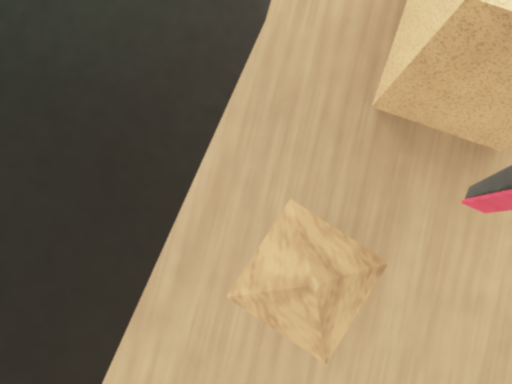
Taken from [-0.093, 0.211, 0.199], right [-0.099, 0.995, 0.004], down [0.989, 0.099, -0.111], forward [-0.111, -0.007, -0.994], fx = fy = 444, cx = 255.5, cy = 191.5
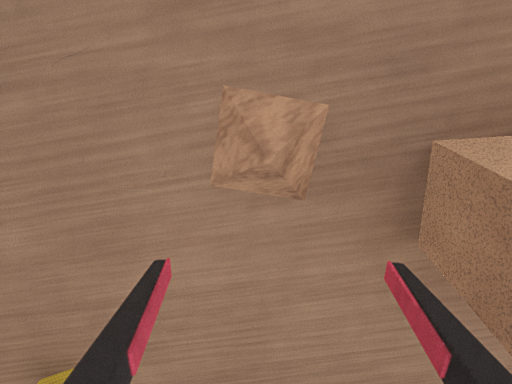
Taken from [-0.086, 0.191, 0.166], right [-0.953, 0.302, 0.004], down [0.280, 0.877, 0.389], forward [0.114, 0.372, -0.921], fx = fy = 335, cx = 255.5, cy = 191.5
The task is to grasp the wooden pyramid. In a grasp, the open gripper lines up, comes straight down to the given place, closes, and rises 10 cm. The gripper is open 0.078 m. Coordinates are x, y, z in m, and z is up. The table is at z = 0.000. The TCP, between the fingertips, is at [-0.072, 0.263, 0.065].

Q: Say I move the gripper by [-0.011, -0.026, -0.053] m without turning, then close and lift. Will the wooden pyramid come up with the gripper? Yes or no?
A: No
